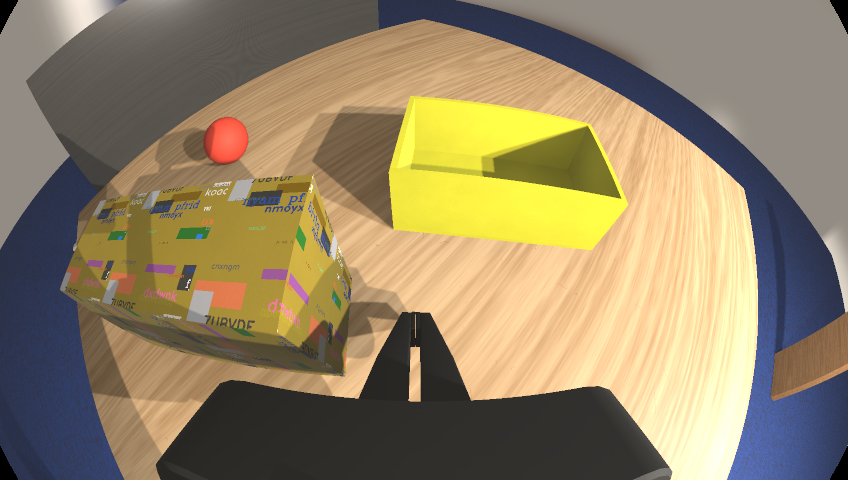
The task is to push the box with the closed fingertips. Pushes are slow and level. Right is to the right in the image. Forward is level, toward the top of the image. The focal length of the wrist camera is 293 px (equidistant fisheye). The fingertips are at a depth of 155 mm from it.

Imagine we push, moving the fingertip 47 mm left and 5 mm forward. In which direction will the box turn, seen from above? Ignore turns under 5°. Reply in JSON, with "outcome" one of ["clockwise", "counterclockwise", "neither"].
{"outcome": "neither"}

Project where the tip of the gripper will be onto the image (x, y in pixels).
[331, 308]

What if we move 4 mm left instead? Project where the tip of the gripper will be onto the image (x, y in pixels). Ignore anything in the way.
[408, 320]
